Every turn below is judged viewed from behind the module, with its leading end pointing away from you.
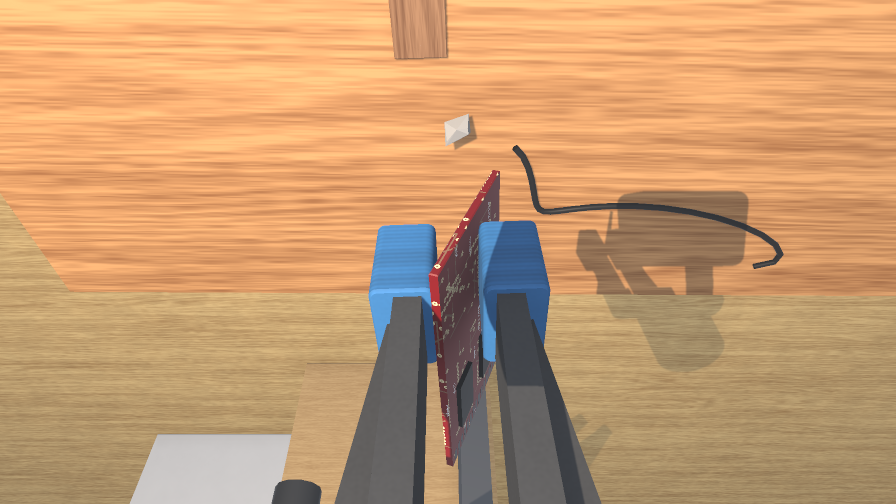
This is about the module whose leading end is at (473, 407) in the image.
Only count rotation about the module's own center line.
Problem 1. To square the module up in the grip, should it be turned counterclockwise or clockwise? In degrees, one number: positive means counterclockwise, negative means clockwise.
22
